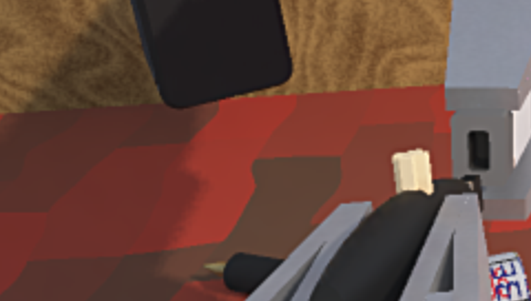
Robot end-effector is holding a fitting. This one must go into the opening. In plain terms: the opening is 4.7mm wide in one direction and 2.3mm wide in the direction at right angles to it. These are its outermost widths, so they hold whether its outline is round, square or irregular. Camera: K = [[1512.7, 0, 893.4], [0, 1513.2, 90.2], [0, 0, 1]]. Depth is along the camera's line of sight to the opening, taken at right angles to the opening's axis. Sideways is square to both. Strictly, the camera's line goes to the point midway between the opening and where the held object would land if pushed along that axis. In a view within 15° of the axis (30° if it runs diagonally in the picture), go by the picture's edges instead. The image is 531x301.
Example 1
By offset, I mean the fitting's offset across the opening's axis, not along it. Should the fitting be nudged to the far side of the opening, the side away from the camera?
No
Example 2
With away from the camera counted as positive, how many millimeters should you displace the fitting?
-2.8 mm
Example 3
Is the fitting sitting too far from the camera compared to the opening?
Yes
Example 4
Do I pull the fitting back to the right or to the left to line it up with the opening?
left
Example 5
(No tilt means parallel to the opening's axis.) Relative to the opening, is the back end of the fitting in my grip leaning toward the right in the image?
No
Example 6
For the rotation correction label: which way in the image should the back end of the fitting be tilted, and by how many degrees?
Right, 7°
